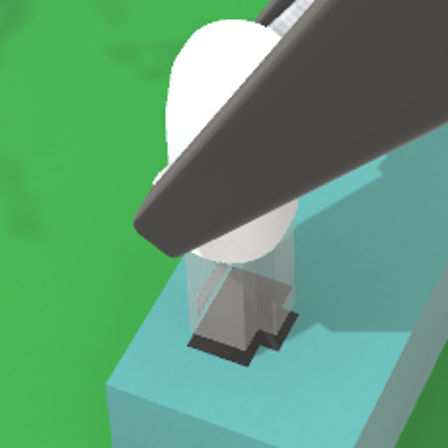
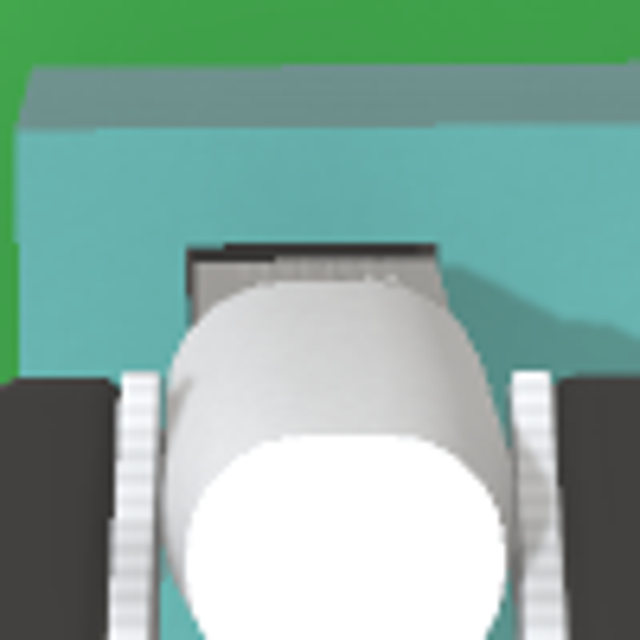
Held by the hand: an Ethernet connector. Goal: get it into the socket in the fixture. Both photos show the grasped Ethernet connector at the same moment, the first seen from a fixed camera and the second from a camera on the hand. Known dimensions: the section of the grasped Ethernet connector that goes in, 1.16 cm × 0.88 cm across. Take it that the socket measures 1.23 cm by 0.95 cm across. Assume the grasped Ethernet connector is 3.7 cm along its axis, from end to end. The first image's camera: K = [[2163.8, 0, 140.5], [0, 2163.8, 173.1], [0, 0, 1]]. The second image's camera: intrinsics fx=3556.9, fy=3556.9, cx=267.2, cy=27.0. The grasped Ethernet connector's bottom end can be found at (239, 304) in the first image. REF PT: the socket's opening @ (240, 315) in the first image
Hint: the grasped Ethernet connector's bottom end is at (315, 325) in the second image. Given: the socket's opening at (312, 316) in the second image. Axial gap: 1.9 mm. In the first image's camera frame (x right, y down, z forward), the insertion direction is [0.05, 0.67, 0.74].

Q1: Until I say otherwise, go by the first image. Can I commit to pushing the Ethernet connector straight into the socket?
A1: Yes. It's lined up and straight, so push it straight in.
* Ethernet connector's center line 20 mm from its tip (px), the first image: (234, 183)
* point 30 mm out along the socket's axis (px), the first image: (234, 130)
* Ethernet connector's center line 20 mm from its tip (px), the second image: (329, 438)
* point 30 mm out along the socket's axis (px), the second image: (335, 498)
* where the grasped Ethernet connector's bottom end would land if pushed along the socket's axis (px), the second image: (314, 315)
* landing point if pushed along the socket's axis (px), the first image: (240, 315)

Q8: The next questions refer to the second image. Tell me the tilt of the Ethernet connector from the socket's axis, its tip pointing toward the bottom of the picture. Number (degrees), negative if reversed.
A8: 0
